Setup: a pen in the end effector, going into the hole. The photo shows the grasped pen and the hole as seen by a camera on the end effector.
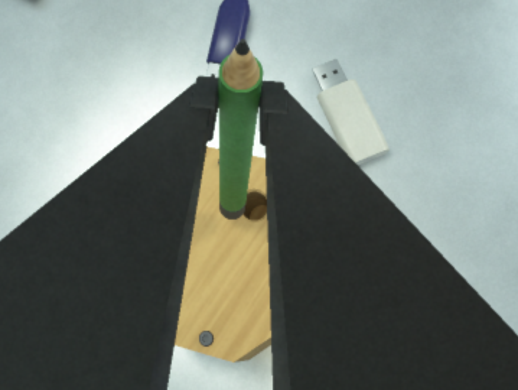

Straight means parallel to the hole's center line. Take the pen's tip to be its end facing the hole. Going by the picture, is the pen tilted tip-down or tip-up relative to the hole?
tip-down
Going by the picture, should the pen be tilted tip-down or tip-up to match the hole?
tip-up
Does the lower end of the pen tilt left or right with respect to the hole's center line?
left
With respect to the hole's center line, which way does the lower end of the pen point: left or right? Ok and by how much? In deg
left, 9 degrees
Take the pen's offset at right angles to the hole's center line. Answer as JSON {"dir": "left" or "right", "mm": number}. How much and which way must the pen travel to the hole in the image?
{"dir": "right", "mm": 7.0}
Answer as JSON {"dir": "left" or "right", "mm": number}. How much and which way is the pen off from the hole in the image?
{"dir": "left", "mm": 7.0}
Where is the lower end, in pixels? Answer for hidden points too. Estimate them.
x=232, y=207
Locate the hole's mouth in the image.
x=253, y=205
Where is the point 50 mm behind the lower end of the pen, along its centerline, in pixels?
x=234, y=166
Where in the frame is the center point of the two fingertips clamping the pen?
x=239, y=94
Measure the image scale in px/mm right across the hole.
2.7
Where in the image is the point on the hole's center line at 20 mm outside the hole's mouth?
x=247, y=195
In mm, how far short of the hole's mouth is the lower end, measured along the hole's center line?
Unclear when looking along the axis: probably 4 to 32 mm. A look from the side would settle it.
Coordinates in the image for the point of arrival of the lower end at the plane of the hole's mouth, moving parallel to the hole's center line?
x=235, y=211
